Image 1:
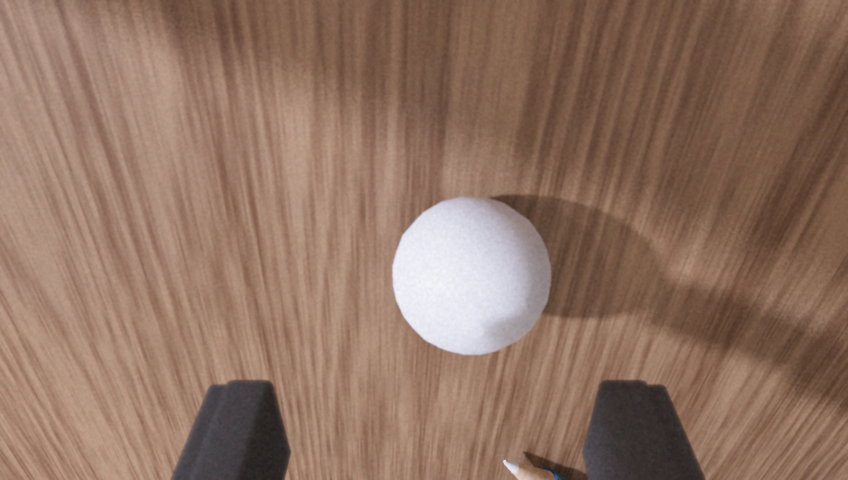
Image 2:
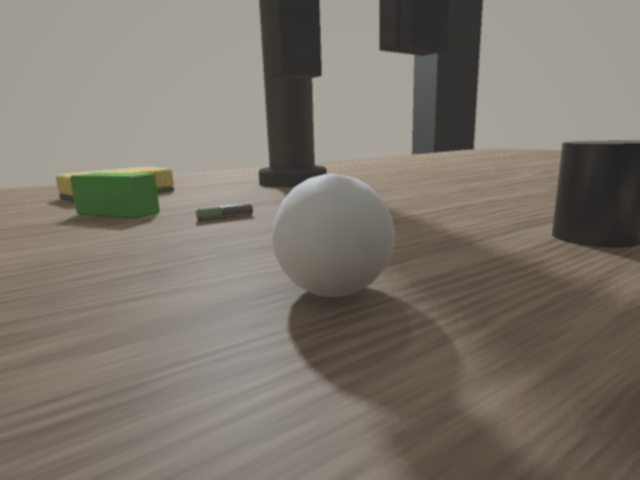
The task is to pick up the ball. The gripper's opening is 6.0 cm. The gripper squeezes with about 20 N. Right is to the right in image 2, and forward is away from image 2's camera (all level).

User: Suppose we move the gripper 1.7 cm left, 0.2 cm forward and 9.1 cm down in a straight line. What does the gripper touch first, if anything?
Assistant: The ball
